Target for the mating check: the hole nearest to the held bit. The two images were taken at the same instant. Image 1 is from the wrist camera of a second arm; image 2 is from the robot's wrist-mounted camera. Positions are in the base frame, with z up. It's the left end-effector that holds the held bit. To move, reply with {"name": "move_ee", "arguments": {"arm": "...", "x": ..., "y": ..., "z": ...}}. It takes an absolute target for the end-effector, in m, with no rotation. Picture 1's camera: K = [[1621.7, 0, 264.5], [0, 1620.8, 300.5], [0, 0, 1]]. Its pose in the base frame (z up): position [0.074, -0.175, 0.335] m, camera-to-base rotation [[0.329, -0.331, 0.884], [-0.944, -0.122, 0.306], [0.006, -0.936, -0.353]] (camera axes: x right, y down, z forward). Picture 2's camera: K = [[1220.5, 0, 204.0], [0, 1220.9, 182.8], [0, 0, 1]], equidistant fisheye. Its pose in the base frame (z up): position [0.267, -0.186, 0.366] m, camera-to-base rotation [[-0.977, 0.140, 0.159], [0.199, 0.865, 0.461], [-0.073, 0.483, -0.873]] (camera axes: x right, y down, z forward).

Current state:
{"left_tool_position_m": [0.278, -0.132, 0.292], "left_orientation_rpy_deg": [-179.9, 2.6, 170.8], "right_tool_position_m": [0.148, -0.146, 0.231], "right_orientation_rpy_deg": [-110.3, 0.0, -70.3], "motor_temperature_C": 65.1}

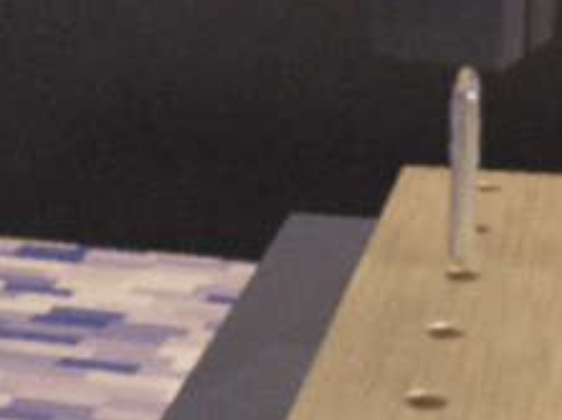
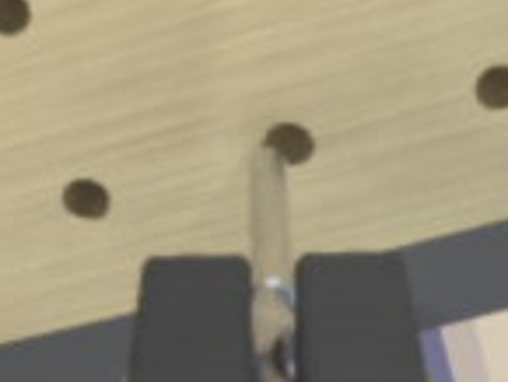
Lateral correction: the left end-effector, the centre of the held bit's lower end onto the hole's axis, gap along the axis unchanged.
{"name": "move_ee", "arguments": {"arm": "left", "x": 0.276, "y": -0.133, "z": 0.292}}
